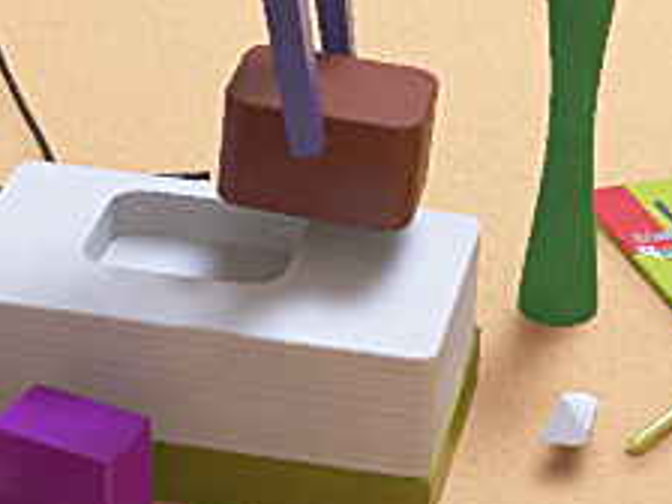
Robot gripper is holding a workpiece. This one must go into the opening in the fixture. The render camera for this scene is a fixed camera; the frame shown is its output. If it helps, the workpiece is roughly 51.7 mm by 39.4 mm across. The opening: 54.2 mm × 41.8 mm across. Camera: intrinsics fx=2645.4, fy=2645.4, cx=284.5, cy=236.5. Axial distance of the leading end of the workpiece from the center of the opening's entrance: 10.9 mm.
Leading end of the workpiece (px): [322, 187]
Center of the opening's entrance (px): [195, 235]
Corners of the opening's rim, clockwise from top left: [118, 186], [314, 210], [278, 288], [72, 260]
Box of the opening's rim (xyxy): [72, 186, 314, 288]
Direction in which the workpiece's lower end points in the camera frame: [-0.09, 0.88, 0.46]
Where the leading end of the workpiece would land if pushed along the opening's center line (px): [321, 223]
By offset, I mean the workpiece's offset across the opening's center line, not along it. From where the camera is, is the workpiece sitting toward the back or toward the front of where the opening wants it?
back
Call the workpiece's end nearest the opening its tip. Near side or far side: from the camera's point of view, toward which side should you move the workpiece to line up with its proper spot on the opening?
Near side
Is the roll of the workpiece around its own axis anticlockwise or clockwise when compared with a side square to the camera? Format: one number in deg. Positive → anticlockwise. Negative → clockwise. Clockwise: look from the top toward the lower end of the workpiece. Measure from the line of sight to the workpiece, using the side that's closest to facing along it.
-8
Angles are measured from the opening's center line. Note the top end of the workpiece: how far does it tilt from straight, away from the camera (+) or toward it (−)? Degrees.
2°
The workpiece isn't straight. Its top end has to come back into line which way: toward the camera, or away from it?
toward
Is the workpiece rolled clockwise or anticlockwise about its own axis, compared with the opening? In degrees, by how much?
Anticlockwise, 2°
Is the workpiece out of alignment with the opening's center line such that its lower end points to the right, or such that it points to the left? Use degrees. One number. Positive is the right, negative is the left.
-4
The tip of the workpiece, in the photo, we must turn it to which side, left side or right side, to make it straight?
right
